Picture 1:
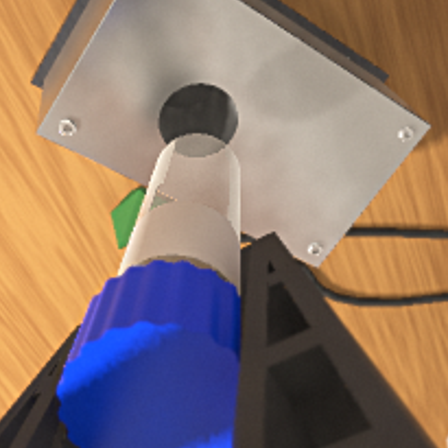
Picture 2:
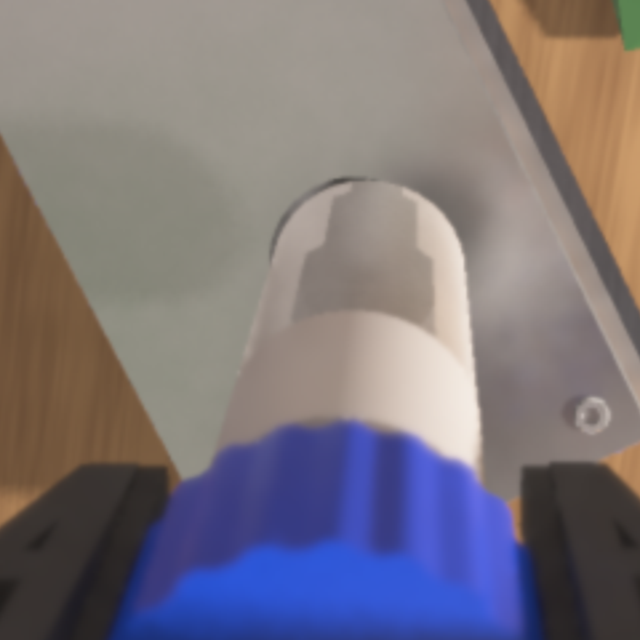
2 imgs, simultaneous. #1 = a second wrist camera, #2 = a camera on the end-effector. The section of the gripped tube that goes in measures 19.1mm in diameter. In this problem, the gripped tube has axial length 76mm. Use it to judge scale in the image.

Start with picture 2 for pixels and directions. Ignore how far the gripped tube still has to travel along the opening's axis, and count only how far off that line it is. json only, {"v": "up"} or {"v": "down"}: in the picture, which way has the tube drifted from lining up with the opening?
{"v": "up"}
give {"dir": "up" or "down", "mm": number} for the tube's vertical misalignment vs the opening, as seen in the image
{"dir": "up", "mm": 1.9}
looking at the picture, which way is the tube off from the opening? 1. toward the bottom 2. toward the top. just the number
2
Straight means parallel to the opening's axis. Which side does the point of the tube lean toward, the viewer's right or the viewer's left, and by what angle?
The viewer's left, 7°
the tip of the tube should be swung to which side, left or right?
right
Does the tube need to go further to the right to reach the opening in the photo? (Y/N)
N
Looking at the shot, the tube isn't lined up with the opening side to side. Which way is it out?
Right
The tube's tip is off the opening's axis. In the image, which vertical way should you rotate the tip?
Down
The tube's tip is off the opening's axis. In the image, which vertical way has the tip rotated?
Up
